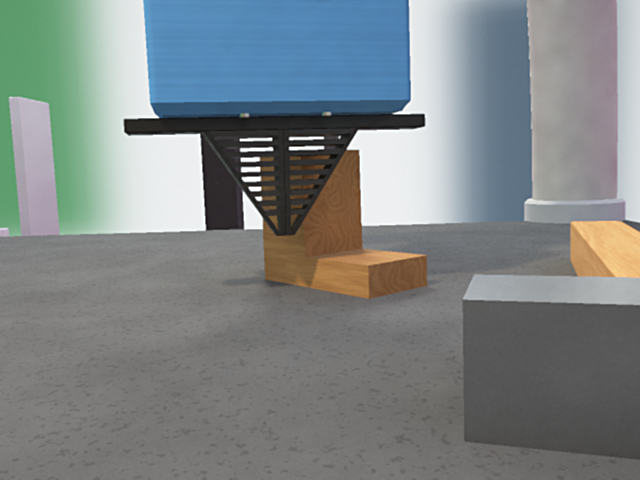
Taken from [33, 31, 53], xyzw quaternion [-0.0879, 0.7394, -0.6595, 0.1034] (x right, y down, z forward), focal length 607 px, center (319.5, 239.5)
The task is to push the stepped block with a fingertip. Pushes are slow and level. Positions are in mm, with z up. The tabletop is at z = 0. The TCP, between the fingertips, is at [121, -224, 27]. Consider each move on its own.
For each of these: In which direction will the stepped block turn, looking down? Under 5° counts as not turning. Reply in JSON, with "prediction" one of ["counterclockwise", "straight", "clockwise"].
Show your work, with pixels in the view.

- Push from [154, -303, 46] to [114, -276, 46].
Center of mass: [322, 226]
Path: [272, 188] to [326, 187]
Looking along the push, its line passes 12 mm left of the center of mass.
Pushing on the left turns it clockwise.
Answer: {"prediction": "clockwise"}

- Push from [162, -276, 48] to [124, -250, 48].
Center of mass: [322, 226]
Path: [242, 185] to [293, 184]
Looking along the push, its line passes 14 mm right of the center of mass.
Pushing on the right turns it counterclockwise.
Answer: {"prediction": "counterclockwise"}

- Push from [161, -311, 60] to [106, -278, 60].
Center of mass: [322, 226]
Path: [265, 164] to [342, 159]
Looking along the push, its line passes 19 mm left of the center of mass.
Pushing on the left turns it clockwise.
Answer: {"prediction": "clockwise"}

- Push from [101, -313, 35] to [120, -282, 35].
Center of mass: [322, 226]
Path: [366, 203] to [320, 207]
Looking along the push, its line passes 18 mm right of the center of mass.
Pushing on the right turns it counterclockwise.
Answer: {"prediction": "counterclockwise"}

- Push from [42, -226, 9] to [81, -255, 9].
Center of mass: [322, 226]
Path: [465, 275] to [385, 264]
Looking along the push, its line passes 15 mm right of the center of mass.
Pushing on the right turns it counterclockwise.
Answer: {"prediction": "counterclockwise"}
